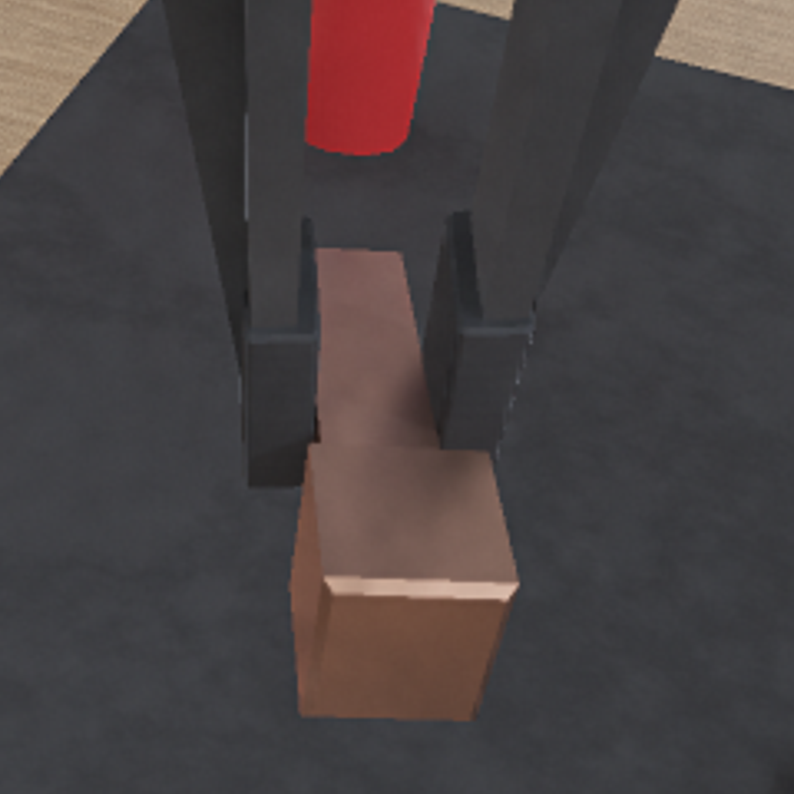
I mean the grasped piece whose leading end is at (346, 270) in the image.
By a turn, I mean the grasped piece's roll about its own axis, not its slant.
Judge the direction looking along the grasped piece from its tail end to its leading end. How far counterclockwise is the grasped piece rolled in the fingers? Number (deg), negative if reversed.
-5

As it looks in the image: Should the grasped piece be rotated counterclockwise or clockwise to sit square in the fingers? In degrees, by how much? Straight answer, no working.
Counterclockwise, 5 degrees

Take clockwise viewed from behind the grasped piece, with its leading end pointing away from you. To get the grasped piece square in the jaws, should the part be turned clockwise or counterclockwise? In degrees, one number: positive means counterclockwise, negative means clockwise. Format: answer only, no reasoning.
5
